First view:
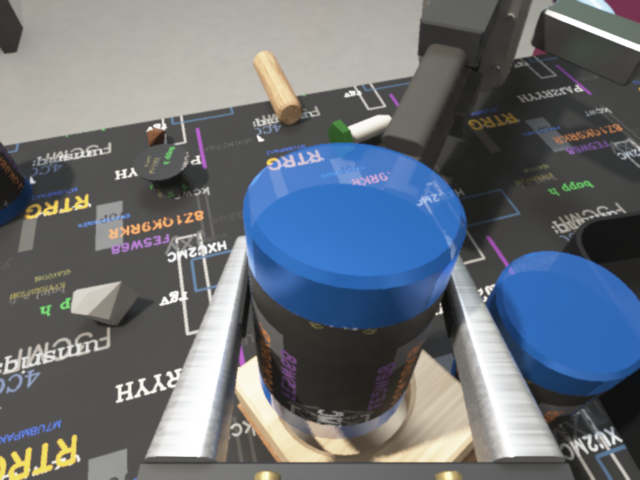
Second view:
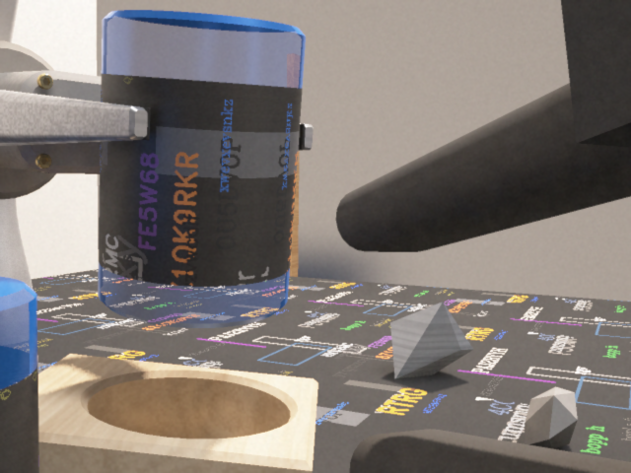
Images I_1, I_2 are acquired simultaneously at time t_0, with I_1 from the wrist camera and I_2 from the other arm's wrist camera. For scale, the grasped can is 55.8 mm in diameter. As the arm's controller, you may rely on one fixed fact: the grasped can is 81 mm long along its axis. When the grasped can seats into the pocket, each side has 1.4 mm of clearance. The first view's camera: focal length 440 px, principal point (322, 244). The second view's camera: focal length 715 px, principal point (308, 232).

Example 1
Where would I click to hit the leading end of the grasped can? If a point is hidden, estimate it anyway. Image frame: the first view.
(333, 366)
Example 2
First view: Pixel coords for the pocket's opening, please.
(343, 381)
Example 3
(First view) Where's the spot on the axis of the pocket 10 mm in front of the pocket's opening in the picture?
(342, 371)
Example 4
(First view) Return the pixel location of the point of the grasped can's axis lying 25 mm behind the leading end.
(338, 327)
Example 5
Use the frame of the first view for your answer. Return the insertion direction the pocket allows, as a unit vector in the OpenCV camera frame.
[0.06, 0.67, 0.74]
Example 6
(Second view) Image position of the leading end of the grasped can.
(194, 299)
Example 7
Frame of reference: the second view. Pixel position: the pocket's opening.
(191, 399)
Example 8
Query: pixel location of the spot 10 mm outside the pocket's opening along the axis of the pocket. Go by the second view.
(194, 366)
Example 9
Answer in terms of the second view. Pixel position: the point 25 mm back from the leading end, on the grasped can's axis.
(198, 218)
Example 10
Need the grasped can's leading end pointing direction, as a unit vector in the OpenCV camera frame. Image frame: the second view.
[-0.07, 0.98, 0.19]
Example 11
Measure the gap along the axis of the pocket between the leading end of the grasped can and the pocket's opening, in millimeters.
28.3 mm
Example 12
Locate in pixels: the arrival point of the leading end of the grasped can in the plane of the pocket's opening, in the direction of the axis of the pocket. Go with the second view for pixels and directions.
(186, 391)
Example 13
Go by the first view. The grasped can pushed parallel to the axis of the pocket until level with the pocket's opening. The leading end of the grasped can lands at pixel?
(335, 397)
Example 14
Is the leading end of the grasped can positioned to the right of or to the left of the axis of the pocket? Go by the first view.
left
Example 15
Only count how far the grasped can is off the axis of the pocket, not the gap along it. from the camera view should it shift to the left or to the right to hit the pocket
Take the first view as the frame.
to the right
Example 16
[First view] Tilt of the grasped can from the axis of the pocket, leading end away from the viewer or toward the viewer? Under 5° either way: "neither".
neither
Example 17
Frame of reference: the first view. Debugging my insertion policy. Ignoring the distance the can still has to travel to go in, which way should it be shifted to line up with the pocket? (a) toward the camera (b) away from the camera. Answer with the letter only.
b
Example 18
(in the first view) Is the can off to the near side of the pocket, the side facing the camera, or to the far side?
near
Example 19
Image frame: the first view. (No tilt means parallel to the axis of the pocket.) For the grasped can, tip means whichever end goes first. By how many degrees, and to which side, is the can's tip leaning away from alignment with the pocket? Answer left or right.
6 degrees, left
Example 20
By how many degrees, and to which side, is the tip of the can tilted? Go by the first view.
6° to the left
